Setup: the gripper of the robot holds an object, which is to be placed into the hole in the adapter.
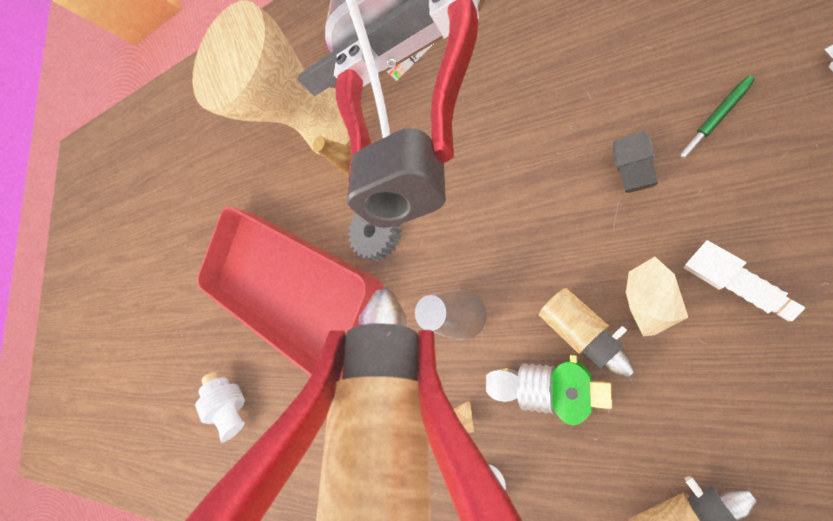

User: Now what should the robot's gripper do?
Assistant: Move the object 2 mm towards the camera. Then push it straight in.
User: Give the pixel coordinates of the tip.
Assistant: [384, 293]
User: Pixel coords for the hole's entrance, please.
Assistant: [387, 207]
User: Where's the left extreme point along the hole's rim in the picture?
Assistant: [365, 205]
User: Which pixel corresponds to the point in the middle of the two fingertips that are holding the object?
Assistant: [382, 339]
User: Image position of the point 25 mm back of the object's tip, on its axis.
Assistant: [380, 374]
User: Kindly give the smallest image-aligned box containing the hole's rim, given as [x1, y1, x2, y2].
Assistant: [365, 193, 408, 219]
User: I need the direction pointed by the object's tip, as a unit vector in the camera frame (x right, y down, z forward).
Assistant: [0.00, -0.87, 0.50]
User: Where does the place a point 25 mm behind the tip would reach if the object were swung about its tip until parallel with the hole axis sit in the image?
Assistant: [381, 374]
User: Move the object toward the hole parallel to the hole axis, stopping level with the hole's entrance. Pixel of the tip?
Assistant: [387, 210]
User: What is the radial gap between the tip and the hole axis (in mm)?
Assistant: 2
